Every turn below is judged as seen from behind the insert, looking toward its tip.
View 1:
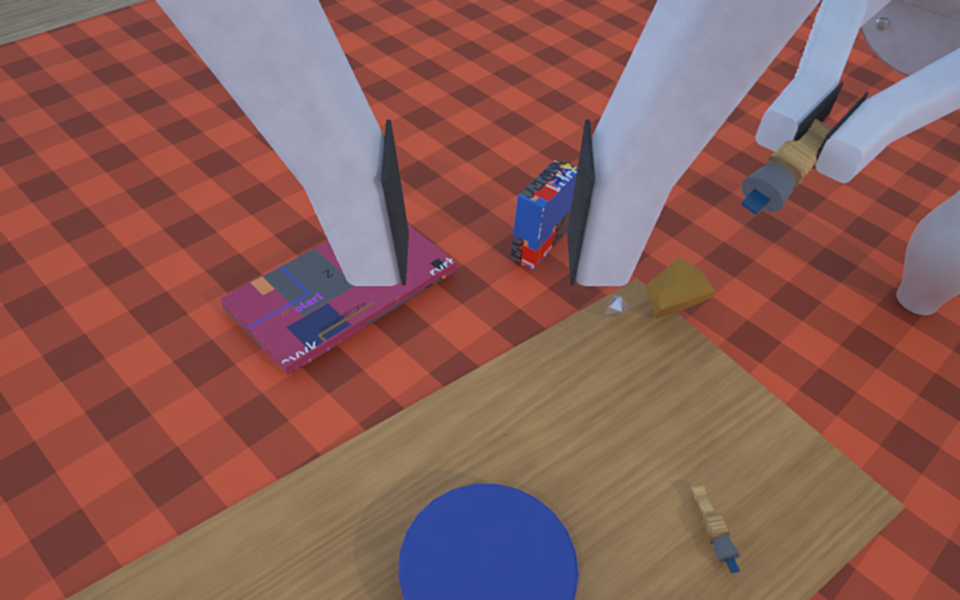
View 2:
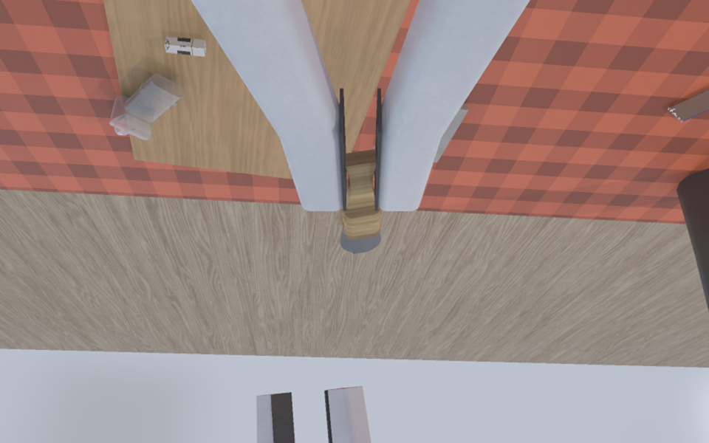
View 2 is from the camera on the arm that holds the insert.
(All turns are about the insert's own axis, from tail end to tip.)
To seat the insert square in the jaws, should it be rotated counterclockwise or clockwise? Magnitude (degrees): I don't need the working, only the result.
10.4 degrees clockwise

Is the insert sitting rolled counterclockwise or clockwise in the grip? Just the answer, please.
Counterclockwise
